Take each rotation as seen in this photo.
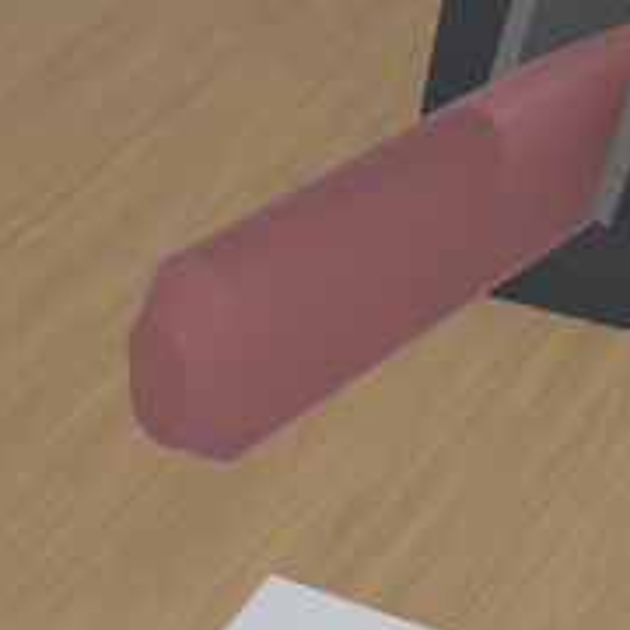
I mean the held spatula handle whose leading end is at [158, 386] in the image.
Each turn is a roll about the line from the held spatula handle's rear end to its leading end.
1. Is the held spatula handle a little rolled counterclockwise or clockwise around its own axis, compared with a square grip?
counterclockwise
